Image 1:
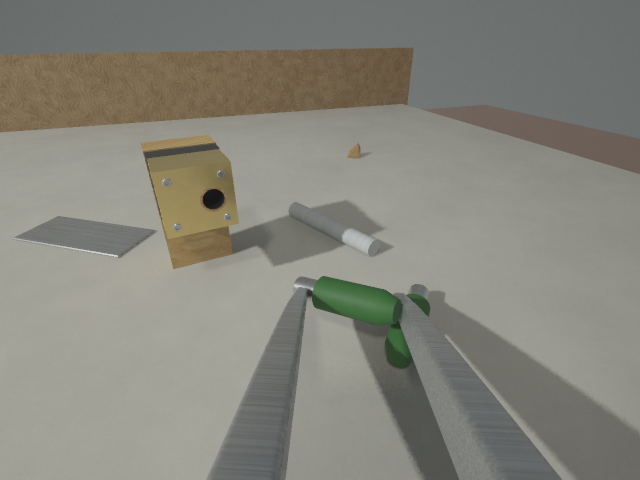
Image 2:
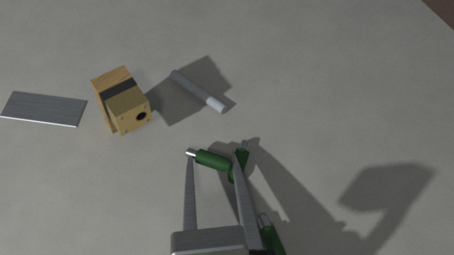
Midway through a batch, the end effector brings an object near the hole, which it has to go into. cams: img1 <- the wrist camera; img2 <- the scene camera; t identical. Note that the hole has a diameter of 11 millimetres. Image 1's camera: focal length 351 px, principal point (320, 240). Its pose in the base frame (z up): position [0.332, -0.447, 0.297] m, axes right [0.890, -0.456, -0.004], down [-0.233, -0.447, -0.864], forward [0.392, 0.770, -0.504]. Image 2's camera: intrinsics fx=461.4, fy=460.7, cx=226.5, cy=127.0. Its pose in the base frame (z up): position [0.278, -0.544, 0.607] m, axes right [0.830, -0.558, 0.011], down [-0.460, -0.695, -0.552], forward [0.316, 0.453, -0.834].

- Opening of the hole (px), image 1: (213, 199)
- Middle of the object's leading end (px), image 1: (297, 286)
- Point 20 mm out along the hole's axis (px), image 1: (223, 215)
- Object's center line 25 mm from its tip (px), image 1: (341, 297)
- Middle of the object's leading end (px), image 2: (187, 151)
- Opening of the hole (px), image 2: (141, 116)
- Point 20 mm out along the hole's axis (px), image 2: (150, 130)
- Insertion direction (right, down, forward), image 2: [-0.56, -0.70, 0.45]
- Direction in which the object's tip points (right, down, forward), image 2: [-0.89, -0.28, 0.36]
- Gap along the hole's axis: 42.2 mm
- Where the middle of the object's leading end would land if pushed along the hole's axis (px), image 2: (166, 123)
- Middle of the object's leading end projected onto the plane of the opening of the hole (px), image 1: (267, 246)
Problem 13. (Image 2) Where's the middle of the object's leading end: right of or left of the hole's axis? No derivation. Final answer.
Right
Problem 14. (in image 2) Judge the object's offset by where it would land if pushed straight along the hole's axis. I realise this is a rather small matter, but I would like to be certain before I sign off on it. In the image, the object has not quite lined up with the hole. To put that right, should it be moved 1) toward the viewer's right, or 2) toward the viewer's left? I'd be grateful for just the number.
2
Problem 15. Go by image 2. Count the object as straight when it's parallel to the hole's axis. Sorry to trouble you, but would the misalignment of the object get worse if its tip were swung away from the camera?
Yes
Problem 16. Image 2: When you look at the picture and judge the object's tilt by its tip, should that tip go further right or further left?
The tip should go further right.
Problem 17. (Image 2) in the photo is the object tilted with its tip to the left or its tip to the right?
left
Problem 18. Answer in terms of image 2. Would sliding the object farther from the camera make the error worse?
Yes
